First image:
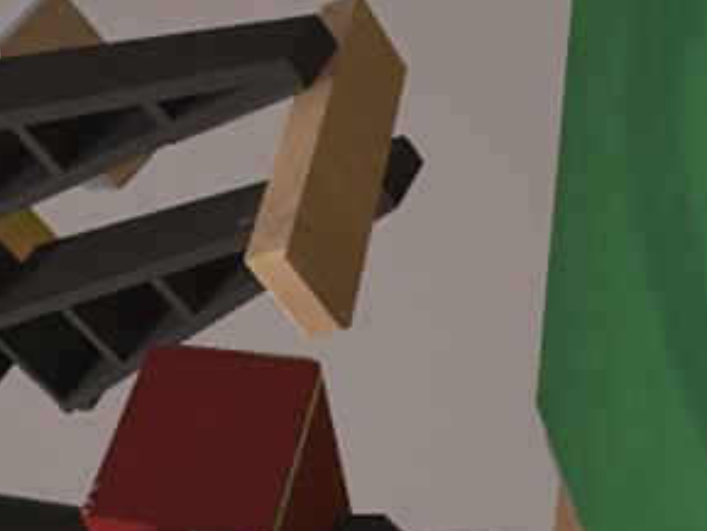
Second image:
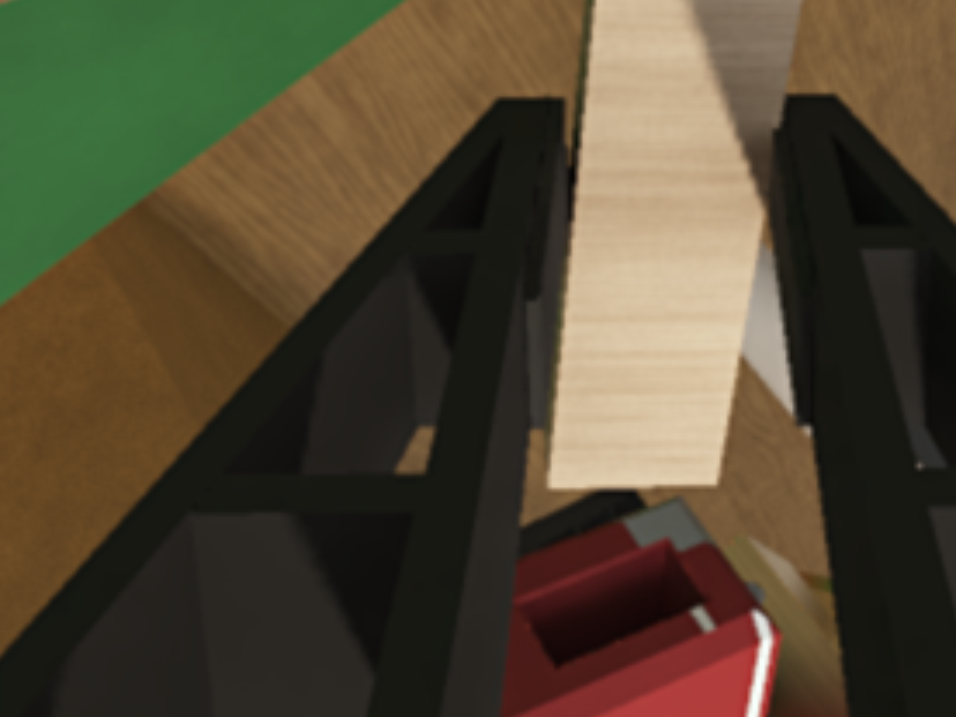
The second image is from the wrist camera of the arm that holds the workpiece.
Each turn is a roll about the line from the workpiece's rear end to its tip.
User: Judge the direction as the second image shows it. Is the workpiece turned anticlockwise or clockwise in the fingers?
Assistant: Anticlockwise

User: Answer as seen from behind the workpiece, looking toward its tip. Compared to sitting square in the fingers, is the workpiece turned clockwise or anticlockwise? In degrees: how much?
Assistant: Anticlockwise, 6 degrees
